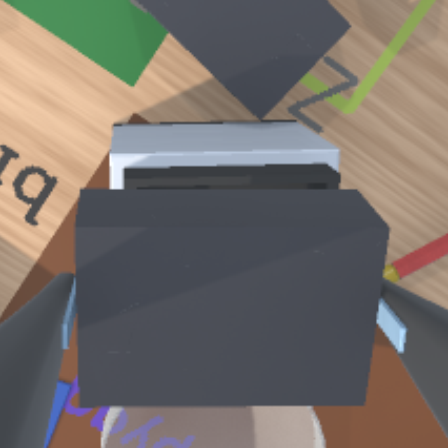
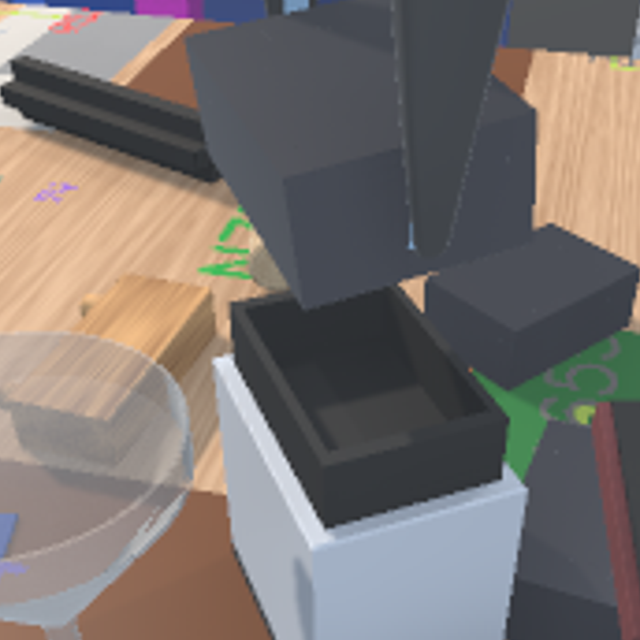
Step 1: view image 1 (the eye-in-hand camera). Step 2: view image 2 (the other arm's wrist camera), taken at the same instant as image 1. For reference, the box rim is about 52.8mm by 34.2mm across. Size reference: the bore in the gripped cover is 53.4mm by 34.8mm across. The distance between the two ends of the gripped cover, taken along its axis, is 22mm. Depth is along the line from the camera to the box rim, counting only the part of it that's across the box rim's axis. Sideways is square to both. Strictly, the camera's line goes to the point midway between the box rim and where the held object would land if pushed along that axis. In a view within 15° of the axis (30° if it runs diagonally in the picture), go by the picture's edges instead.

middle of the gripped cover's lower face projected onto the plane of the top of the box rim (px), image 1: (203, 236)
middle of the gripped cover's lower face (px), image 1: (215, 273)
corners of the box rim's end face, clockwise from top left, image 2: (228, 302), (387, 270), (510, 418), (323, 466)
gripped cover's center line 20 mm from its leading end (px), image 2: (344, 79)
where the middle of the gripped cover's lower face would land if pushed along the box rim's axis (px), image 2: (355, 334)

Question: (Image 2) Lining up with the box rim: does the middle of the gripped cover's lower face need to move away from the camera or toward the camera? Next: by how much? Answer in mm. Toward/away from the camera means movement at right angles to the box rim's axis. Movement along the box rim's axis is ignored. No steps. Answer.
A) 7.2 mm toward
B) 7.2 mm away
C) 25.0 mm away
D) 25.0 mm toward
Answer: A

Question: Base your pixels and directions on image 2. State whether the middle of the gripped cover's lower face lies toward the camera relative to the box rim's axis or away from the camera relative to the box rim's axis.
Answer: away

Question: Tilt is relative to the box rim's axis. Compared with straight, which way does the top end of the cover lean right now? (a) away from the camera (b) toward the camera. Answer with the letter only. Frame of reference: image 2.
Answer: b
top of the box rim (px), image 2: (359, 356)

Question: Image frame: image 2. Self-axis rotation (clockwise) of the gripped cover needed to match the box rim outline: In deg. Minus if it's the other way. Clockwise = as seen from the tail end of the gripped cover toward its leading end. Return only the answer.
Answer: -2

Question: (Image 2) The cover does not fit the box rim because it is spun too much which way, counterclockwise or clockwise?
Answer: clockwise

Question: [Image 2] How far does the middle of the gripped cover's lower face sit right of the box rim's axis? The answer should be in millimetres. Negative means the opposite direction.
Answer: -0.8
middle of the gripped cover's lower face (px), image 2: (356, 195)
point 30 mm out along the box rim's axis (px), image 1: (249, 284)
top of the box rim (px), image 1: (231, 244)

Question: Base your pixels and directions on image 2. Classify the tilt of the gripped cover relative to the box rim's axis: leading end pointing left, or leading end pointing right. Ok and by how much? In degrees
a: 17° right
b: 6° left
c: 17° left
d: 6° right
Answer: d

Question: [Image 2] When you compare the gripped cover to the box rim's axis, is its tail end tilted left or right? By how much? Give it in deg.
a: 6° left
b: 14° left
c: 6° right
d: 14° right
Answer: a
